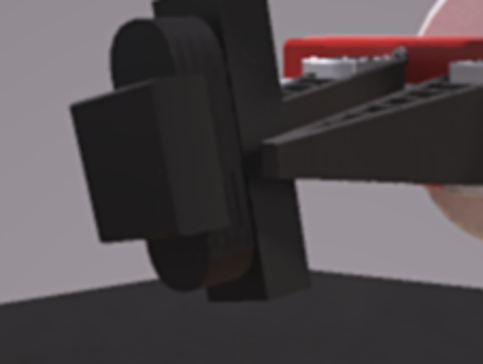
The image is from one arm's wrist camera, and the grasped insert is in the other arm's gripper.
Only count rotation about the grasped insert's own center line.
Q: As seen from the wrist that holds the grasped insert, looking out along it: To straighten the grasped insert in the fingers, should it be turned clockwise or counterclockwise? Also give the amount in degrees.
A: counterclockwise, 11 deg
